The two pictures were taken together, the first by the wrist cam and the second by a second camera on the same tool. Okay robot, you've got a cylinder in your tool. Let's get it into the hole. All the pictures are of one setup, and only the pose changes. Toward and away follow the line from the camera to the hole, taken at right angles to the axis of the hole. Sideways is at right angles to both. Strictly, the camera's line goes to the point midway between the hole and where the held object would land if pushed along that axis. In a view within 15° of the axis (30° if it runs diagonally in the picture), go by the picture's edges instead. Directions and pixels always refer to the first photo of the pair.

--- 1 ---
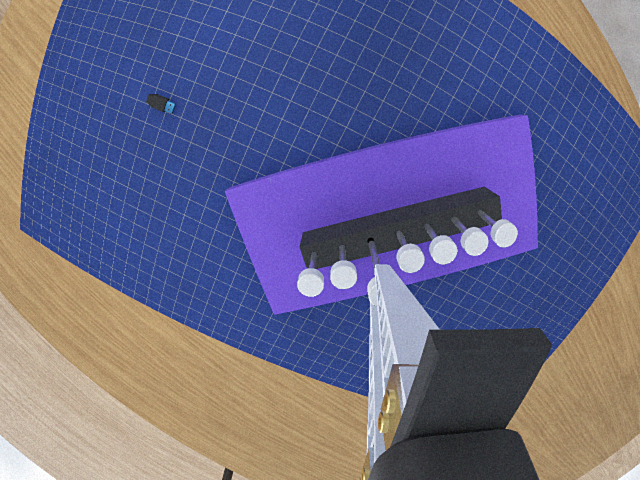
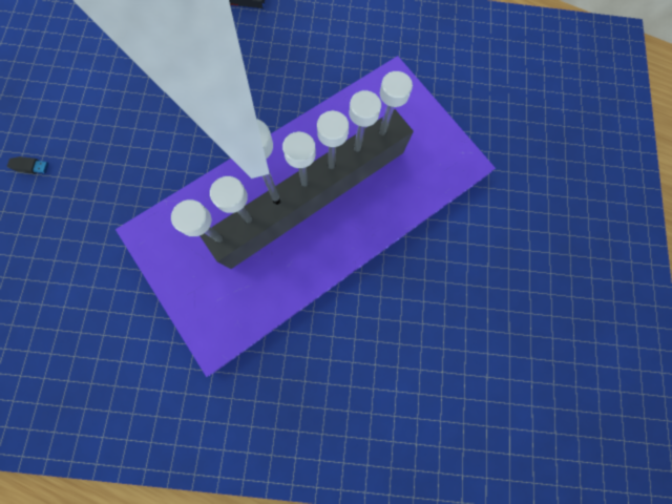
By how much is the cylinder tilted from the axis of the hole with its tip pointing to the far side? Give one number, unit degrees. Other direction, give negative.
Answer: 0

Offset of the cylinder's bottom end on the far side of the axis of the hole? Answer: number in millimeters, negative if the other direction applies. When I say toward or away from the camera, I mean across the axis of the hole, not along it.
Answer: 0.0

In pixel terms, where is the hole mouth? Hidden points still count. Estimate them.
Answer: [370, 240]

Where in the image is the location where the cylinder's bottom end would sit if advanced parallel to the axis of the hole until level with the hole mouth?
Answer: [370, 240]

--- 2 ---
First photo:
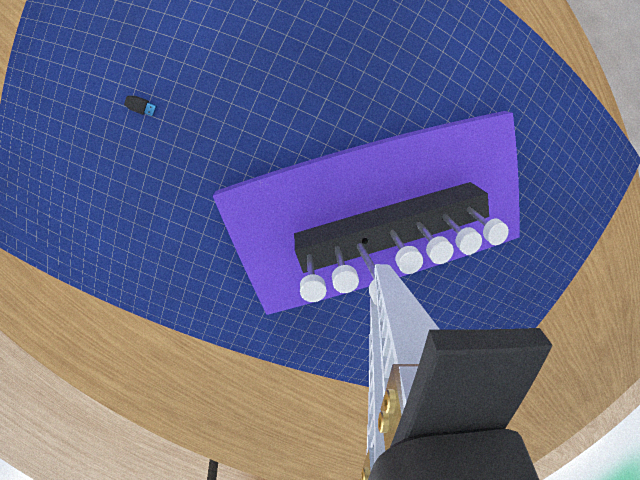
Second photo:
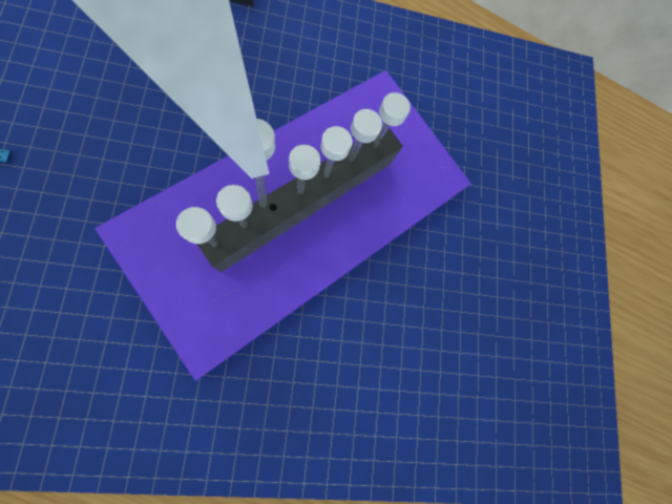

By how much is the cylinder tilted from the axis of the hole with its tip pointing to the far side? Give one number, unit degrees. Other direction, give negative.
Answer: 4

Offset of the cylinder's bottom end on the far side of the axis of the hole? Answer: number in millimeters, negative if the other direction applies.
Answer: -2.6

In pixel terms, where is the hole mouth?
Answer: [365, 241]

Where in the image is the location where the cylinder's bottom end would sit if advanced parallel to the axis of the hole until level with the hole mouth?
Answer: [357, 240]

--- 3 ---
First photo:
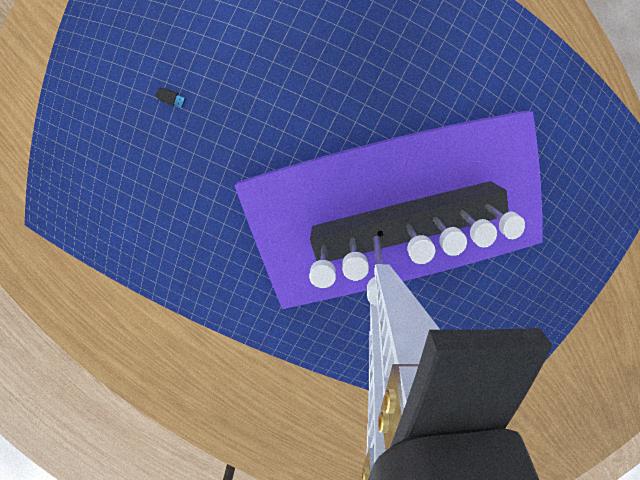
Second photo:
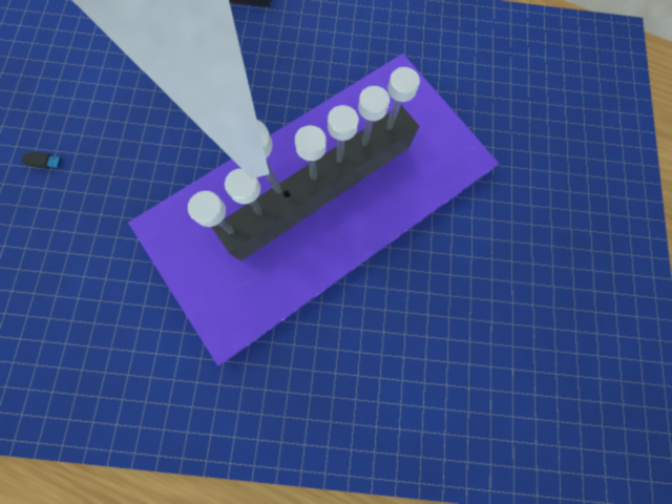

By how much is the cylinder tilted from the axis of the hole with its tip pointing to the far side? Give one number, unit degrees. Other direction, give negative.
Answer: -3

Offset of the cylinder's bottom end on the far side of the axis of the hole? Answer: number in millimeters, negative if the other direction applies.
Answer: -1.4

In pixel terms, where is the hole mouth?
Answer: [380, 233]

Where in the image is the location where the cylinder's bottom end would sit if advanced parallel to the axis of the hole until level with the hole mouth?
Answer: [374, 233]

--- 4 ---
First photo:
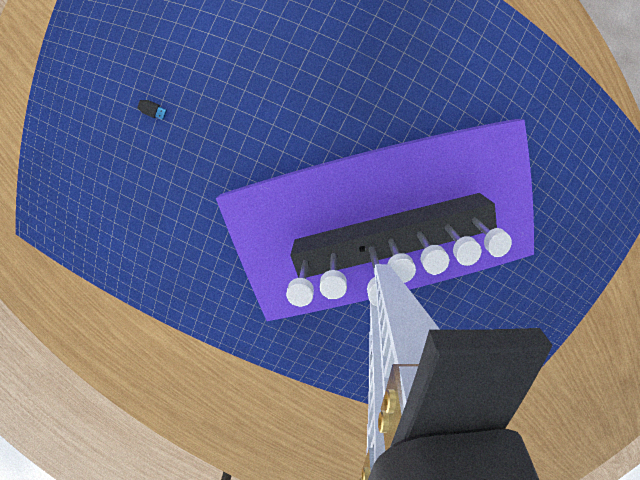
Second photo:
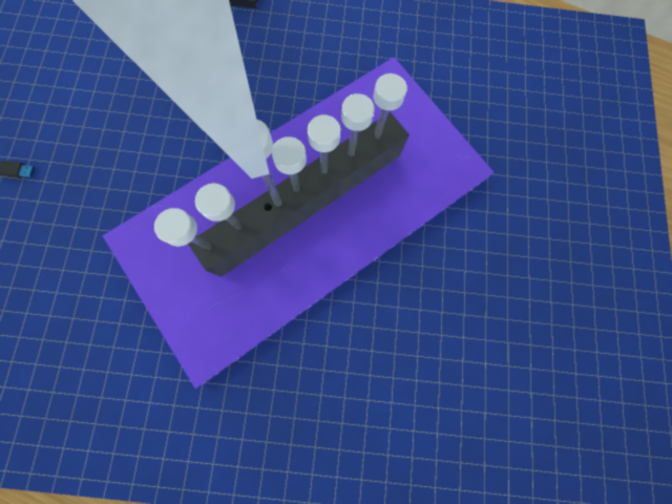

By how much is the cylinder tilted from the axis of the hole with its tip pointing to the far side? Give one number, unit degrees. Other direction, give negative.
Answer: 4

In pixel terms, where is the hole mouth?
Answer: [362, 249]

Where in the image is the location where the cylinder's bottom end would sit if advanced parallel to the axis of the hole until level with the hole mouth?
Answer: [371, 249]

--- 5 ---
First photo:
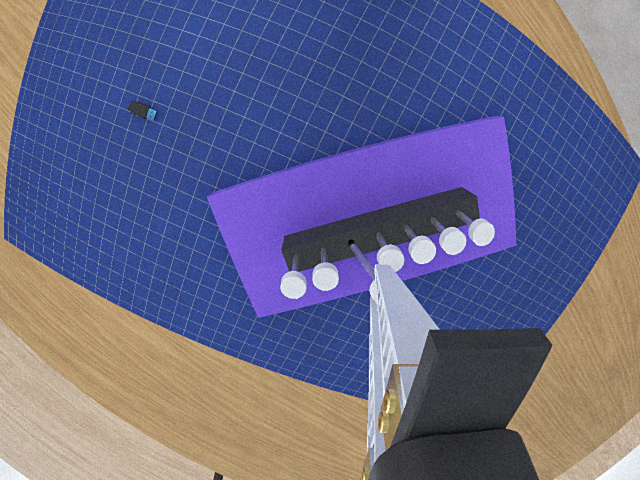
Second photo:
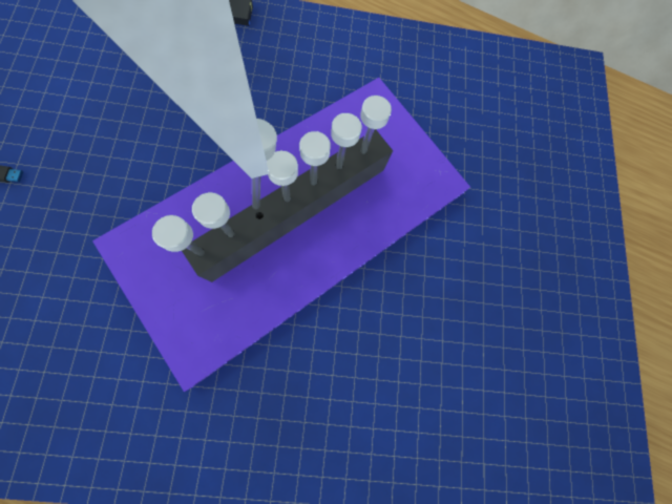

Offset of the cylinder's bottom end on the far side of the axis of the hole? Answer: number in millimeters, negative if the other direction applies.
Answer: -1.6

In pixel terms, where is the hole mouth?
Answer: [351, 242]

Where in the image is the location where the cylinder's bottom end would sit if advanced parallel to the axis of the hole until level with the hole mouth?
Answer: [351, 240]
